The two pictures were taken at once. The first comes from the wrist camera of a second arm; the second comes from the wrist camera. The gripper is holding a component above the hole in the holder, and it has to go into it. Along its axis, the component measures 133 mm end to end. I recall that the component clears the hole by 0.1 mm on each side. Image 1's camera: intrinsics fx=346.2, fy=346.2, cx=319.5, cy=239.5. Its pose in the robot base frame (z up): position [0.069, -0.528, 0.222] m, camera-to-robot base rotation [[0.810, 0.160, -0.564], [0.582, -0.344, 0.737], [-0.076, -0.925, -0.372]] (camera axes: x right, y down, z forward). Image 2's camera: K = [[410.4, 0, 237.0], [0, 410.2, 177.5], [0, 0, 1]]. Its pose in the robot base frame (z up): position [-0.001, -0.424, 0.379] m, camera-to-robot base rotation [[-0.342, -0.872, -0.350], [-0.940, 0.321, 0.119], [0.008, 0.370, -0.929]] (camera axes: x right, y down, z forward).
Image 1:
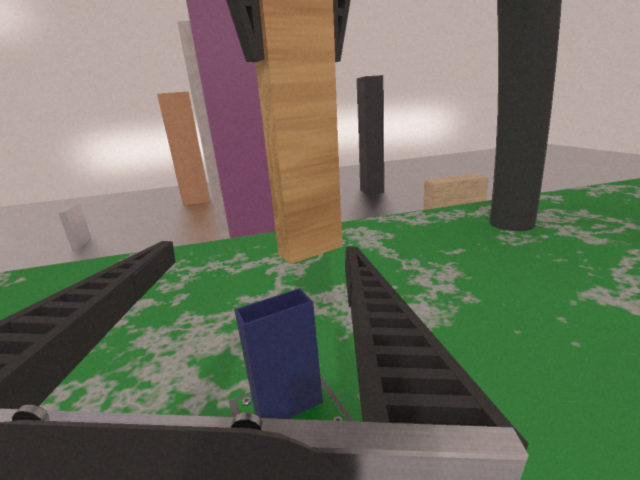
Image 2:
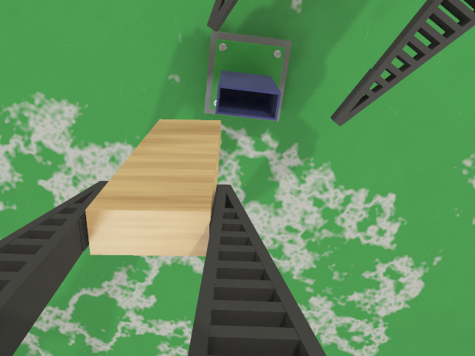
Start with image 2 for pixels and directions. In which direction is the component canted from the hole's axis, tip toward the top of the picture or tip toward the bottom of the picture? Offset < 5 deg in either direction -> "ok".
ok

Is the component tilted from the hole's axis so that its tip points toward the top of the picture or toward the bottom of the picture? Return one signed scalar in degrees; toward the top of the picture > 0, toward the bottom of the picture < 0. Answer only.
-2

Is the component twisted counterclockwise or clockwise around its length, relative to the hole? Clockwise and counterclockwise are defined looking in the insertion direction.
counterclockwise

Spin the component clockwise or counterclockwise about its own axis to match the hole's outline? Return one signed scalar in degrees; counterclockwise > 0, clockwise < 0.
-5

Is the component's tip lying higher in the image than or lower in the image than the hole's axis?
lower

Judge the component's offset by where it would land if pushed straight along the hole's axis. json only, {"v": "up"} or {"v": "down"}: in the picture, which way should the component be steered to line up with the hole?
{"v": "up"}

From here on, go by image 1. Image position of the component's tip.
(310, 250)

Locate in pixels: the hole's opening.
(273, 305)

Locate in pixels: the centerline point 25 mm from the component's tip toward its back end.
(307, 212)

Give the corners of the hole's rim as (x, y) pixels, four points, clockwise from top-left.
(237, 309), (298, 289), (309, 301), (245, 323)

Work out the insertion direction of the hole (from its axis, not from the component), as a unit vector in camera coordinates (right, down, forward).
[0.08, 0.93, 0.37]

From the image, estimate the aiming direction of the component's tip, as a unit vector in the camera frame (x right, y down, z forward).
[0.06, 0.91, 0.40]

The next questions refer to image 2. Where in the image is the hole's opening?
(247, 103)

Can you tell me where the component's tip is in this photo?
(190, 132)

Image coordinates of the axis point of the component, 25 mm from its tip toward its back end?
(186, 142)

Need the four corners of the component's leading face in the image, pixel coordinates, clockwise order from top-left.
(159, 119), (220, 120), (220, 144), (160, 143)

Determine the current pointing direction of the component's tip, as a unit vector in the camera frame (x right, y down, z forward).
[-0.02, -0.33, 0.94]

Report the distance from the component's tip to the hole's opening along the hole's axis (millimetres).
17.5

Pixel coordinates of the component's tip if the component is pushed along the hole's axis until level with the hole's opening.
(193, 124)

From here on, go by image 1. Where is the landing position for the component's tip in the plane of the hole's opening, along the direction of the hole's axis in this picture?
(313, 275)
